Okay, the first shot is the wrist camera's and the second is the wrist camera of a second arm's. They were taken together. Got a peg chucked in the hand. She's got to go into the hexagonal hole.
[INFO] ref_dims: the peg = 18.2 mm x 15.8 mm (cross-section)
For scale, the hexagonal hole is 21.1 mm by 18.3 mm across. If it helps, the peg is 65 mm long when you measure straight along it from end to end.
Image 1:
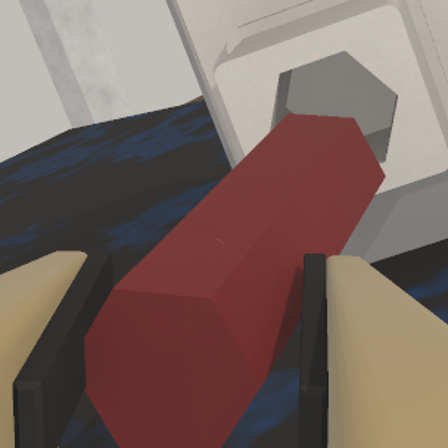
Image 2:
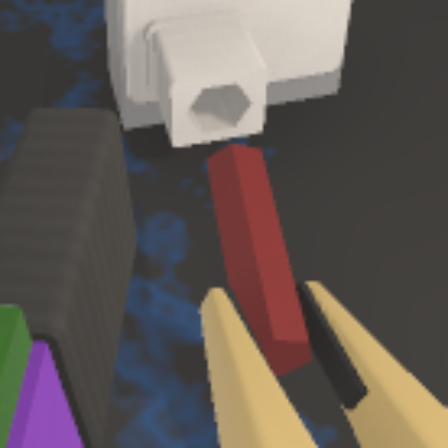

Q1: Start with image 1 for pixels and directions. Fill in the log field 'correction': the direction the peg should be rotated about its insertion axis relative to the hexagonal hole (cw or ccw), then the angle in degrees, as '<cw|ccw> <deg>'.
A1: ccw 21
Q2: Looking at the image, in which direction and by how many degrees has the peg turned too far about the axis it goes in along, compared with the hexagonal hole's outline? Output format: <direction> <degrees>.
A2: clockwise 21
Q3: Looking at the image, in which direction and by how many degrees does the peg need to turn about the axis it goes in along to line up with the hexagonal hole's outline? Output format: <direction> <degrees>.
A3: counterclockwise 21
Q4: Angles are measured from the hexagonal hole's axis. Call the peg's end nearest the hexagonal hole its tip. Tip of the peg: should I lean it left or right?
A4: Left.
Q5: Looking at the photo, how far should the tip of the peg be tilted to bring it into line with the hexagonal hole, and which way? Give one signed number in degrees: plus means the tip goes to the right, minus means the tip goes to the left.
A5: -8°
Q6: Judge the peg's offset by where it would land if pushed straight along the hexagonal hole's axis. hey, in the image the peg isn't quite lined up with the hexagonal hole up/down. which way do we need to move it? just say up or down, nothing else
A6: up
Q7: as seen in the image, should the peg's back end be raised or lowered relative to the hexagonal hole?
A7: it should be raised.
